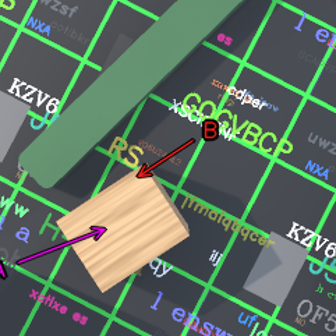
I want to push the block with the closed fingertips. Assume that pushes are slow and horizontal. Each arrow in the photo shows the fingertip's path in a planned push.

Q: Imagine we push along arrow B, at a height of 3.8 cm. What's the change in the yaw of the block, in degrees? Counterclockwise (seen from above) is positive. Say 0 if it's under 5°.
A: 25

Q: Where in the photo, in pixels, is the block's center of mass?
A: [126, 223]

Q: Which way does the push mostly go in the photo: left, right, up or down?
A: left
